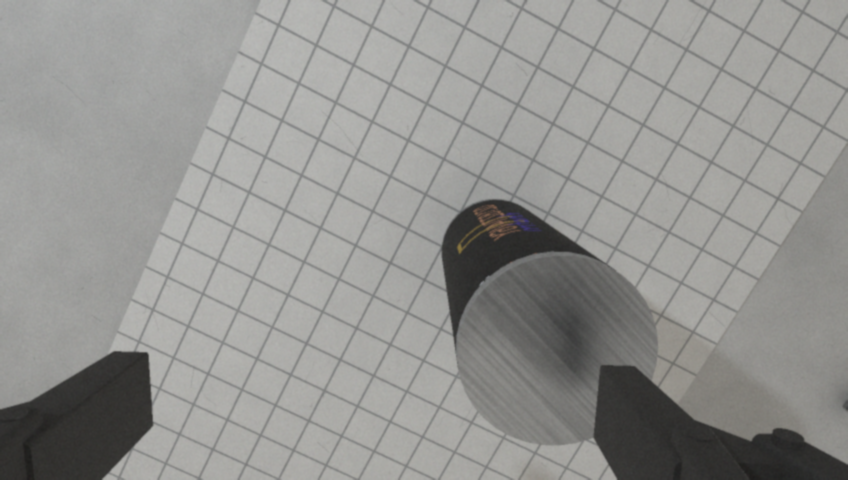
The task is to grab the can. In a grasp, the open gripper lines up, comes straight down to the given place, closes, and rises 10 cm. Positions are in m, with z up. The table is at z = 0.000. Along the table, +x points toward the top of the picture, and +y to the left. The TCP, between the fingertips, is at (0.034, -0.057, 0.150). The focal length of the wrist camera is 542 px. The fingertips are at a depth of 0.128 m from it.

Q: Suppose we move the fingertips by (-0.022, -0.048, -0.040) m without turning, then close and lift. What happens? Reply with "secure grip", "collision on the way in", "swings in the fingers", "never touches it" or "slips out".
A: slips out
